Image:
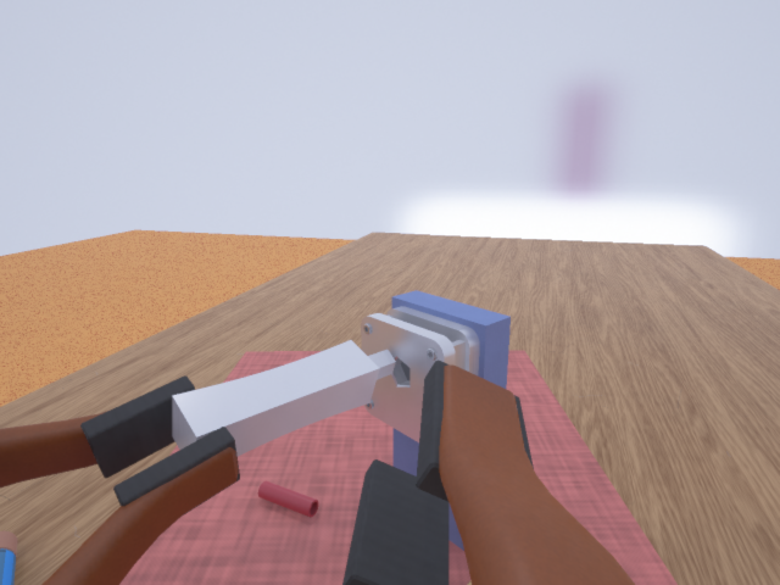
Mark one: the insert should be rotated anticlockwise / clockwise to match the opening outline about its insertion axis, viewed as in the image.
anticlockwise

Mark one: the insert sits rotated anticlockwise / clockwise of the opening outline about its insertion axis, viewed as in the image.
clockwise

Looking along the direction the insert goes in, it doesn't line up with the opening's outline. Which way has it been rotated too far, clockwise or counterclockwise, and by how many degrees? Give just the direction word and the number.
clockwise 20

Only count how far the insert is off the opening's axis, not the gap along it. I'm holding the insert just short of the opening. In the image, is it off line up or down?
up

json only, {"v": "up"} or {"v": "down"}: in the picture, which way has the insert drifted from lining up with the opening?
{"v": "up"}

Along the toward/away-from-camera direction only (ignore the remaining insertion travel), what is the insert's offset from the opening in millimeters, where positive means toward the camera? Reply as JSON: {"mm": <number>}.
{"mm": -3.4}
